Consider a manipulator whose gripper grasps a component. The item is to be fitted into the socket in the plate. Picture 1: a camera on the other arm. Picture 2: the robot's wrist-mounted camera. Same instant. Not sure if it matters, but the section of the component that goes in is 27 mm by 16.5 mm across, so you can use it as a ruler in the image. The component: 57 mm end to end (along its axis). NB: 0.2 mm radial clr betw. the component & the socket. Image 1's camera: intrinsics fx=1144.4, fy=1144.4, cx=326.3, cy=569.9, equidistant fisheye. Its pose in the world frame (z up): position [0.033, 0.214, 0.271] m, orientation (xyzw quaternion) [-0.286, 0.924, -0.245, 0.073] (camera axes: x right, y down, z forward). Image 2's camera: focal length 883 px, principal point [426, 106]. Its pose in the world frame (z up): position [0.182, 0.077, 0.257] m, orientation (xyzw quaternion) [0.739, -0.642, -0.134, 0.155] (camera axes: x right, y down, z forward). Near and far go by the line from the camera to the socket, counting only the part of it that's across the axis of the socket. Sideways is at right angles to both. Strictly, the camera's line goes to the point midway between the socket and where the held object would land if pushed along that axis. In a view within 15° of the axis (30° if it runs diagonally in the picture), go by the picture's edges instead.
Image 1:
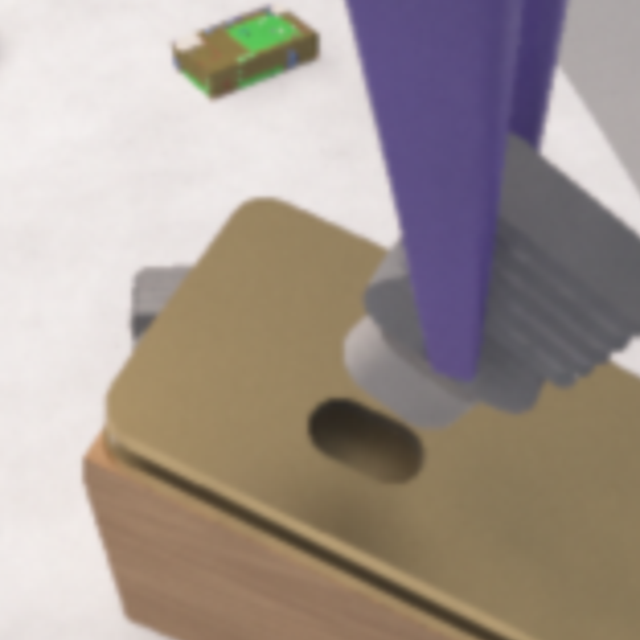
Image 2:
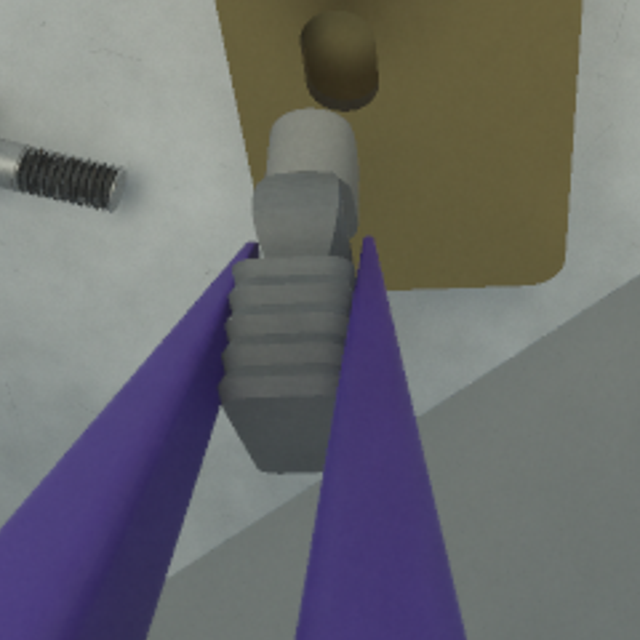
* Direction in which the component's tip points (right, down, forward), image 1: [-0.43, 0.28, 0.86]
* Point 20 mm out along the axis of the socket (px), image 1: [388, 390]
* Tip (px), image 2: [316, 148]
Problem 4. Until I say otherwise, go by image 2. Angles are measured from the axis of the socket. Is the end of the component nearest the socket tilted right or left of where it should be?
left
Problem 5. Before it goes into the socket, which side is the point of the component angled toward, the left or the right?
It's angled toward the left.
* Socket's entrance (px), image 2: [340, 63]
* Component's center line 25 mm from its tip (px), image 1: [468, 319]
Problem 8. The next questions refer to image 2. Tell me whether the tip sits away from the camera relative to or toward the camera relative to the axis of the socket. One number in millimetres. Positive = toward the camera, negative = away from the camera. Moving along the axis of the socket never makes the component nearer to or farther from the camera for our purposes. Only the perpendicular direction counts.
-2.0
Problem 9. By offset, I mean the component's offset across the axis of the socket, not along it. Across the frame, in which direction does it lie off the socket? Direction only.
left
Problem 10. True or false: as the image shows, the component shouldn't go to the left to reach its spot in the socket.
True
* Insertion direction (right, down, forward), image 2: [-0.01, -0.58, 0.81]
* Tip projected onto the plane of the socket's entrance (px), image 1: [367, 452]
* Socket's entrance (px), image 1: [366, 440]
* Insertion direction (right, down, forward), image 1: [-0.19, 0.41, 0.89]
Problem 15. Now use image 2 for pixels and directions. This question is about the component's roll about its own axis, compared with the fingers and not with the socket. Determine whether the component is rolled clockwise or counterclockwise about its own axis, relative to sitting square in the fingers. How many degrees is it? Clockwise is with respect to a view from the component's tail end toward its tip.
0°
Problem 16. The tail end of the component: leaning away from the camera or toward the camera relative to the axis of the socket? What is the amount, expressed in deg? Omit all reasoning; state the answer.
15° away
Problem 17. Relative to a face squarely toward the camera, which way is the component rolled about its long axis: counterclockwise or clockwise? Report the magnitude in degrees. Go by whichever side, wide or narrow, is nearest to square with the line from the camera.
9° counterclockwise
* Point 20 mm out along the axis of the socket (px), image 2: [333, 114]
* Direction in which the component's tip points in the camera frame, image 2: [-0.03, -0.78, 0.63]
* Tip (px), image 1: [400, 377]
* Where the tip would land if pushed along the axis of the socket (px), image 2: [328, 68]
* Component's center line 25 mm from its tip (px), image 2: [309, 258]
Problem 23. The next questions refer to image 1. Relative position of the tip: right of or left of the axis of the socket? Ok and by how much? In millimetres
1.2 mm right
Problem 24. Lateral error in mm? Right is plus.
1.2 mm
